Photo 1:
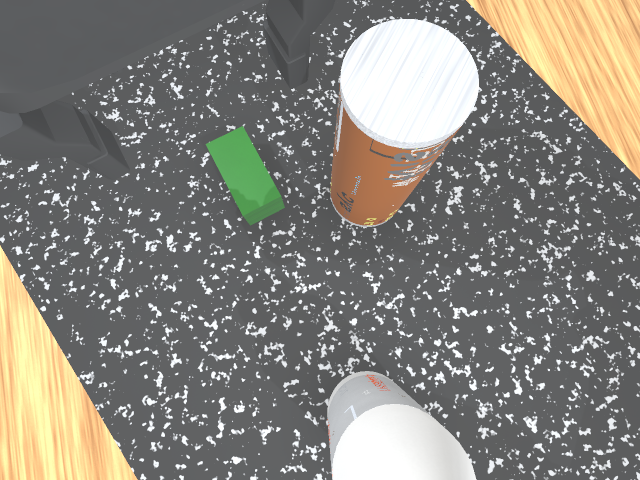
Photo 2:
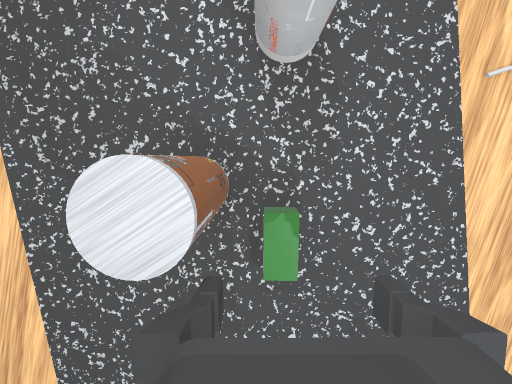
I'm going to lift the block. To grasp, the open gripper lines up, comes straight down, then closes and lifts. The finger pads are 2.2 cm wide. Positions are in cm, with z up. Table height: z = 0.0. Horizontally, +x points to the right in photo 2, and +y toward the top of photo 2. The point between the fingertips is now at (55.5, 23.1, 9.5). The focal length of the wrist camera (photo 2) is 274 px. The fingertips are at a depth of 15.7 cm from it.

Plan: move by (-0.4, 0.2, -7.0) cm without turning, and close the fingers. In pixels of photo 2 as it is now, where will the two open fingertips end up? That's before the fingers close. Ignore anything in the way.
(229, 251) and (332, 250)

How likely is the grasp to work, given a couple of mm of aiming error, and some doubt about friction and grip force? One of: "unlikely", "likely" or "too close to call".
too close to call

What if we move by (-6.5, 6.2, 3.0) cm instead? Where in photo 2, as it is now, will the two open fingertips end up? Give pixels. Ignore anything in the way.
(64, 198) and (259, 196)

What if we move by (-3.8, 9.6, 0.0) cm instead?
(148, 125) and (310, 123)
